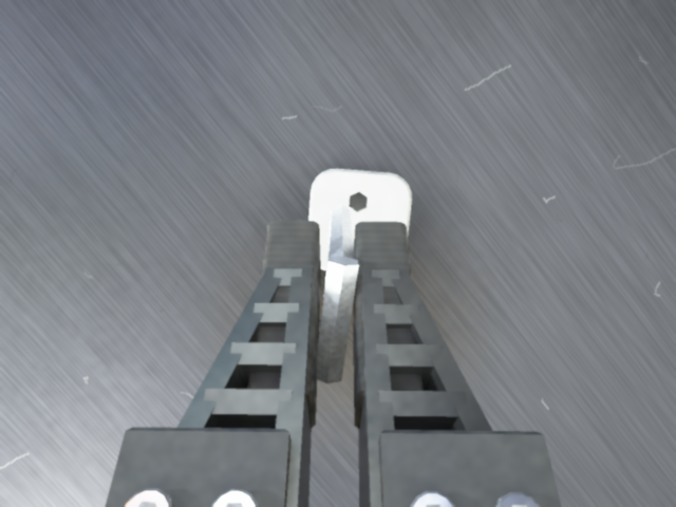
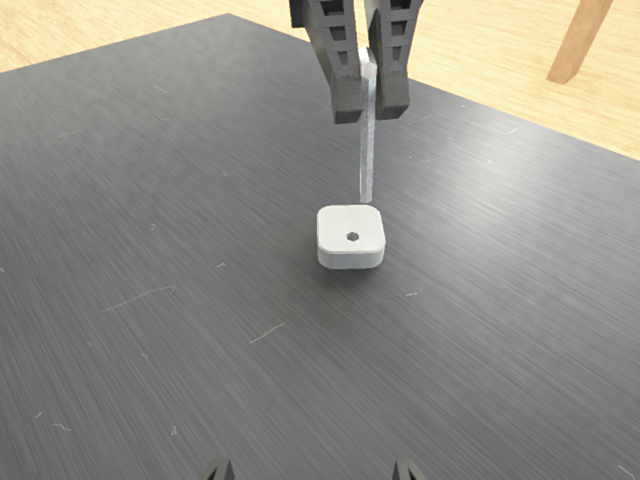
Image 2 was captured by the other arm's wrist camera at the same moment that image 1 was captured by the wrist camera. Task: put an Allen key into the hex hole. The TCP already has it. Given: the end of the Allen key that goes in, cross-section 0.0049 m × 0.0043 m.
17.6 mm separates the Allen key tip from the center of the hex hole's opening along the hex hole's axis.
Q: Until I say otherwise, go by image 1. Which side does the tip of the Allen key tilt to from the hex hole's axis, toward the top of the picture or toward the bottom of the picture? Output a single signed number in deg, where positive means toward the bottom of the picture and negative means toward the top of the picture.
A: -7

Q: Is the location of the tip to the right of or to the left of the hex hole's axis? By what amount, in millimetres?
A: Left, 4 mm

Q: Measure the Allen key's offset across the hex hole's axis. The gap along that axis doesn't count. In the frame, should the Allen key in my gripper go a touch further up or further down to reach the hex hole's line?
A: up

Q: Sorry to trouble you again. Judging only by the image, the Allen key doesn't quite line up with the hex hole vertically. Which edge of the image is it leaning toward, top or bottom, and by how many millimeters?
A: Bottom, 2 mm

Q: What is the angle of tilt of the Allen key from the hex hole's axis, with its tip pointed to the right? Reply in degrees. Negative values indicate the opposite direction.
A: -2

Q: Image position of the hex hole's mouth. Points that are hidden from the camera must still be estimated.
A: (358, 202)

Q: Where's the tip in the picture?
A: (340, 213)

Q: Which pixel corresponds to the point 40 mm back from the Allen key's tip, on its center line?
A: (341, 264)

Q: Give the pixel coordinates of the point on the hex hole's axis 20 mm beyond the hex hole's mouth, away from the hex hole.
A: (358, 207)

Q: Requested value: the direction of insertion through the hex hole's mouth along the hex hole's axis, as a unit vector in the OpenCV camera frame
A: [0.04, -0.16, 0.99]

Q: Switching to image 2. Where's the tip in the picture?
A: (365, 200)

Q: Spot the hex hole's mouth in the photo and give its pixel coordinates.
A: (352, 236)

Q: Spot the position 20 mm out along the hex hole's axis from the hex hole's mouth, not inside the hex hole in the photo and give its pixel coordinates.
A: (355, 198)

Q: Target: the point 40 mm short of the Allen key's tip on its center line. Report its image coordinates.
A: (368, 90)

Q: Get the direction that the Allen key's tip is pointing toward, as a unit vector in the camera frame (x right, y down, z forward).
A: [0.06, 0.76, 0.65]

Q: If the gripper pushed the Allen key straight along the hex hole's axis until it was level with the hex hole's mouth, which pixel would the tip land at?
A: (362, 232)

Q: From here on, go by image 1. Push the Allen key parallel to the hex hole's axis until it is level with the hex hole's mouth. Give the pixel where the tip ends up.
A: (342, 208)
